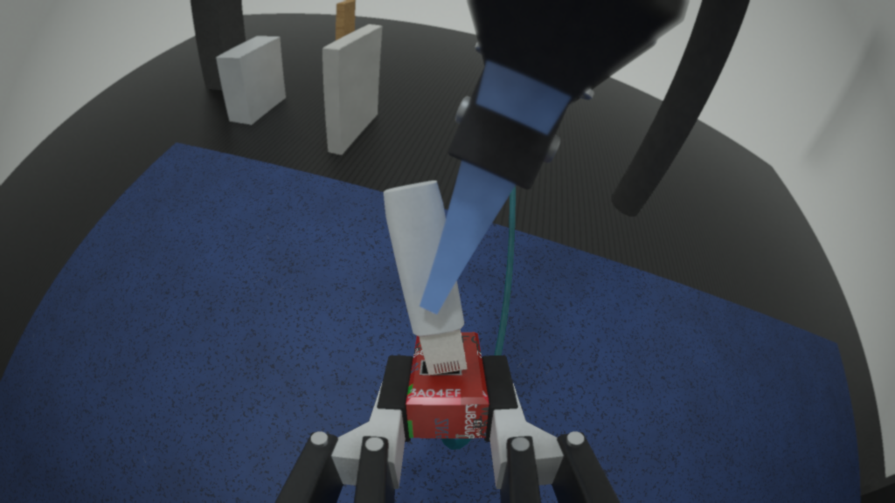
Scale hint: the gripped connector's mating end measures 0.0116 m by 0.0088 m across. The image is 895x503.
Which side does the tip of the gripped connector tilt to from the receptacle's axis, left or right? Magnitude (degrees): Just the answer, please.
10° right
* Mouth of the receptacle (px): (440, 367)
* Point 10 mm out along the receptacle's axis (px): (440, 341)
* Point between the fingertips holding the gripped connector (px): (436, 293)

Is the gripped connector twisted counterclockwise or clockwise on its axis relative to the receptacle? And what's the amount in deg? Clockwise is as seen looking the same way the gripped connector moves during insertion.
2° counterclockwise
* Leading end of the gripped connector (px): (447, 366)
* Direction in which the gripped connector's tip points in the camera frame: [0.17, 0.94, 0.28]
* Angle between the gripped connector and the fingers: 33°
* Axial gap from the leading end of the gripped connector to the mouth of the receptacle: 3.0 mm

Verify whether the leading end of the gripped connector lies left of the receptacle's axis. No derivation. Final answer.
No

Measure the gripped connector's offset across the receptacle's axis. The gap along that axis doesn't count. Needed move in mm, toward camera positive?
-3.4 mm

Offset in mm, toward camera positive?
3.4 mm
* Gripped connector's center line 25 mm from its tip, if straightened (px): (447, 292)
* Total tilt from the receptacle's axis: 10°
